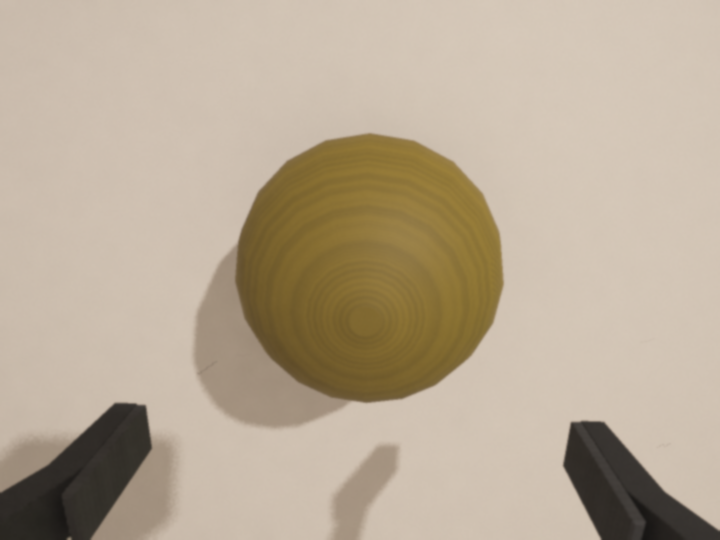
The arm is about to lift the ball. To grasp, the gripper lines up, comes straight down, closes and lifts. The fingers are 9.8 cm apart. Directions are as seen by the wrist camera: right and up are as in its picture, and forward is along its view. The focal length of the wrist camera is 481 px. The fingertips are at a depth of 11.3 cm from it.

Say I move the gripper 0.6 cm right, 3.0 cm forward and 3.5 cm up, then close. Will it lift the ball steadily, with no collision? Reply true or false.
true
